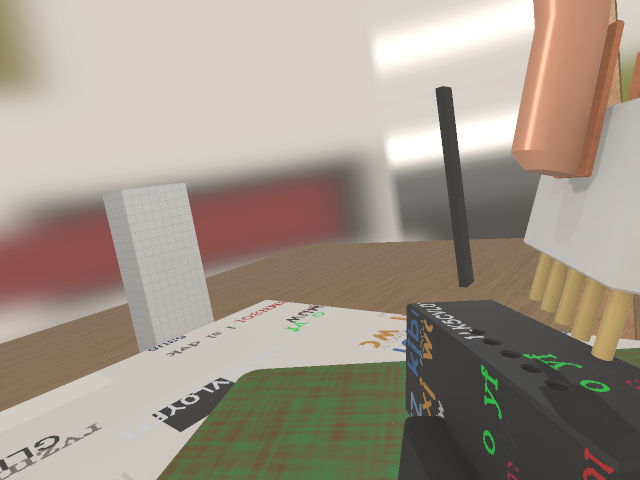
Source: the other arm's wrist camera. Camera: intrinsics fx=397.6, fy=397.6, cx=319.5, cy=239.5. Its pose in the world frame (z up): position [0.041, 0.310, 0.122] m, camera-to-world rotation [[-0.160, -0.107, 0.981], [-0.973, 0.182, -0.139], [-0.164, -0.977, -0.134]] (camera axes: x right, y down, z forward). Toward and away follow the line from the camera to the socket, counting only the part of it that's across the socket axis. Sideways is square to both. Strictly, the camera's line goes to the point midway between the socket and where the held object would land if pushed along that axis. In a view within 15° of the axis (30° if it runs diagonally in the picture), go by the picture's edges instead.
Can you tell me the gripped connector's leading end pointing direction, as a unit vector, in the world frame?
[0.12, 0.30, -0.95]
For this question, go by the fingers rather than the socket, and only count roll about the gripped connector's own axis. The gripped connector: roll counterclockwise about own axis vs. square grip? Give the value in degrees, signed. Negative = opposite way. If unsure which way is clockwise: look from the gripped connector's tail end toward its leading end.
-15.6
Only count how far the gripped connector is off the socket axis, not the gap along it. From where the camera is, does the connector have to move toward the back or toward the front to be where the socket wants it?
back
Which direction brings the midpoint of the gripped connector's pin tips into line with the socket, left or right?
left
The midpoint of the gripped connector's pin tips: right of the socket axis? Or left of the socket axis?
right
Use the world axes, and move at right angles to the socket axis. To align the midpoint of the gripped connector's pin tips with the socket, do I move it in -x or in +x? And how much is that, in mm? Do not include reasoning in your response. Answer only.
+x, 6 mm
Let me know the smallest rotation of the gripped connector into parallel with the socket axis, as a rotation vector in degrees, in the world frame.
[-9, 7, 1]
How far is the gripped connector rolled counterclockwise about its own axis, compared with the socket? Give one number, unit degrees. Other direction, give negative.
-16.1
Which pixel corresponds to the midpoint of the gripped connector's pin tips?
(562, 322)
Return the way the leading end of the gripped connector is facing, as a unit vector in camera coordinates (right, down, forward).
[-0.16, 0.97, 0.20]
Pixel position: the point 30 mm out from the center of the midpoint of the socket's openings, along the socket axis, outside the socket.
(519, 154)
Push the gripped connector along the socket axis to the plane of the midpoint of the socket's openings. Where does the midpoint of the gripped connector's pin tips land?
(560, 368)
